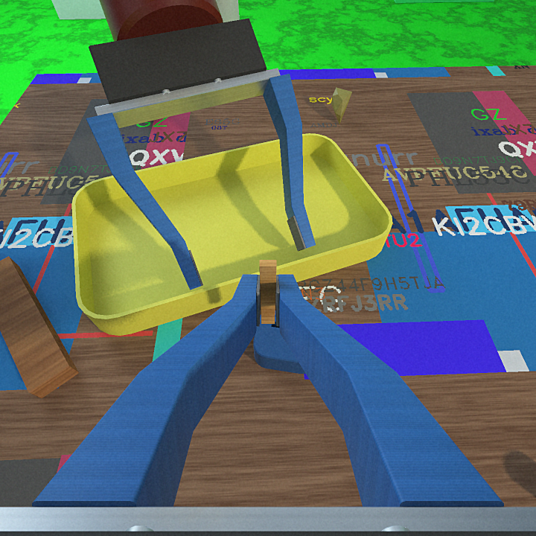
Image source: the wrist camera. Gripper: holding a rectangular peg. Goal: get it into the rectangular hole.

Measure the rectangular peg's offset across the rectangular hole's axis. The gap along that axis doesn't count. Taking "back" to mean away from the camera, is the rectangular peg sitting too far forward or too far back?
too far forward
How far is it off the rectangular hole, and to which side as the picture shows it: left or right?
5.6 mm to the left
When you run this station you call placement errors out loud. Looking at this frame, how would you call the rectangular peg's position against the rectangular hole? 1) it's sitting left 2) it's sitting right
1
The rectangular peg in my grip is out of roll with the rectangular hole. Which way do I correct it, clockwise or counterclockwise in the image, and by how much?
Clockwise, by 9°.
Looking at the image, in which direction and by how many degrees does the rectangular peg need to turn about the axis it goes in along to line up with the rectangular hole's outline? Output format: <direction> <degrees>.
clockwise 9
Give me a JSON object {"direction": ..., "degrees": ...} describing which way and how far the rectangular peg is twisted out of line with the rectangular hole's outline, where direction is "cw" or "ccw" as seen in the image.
{"direction": "ccw", "degrees": 9}
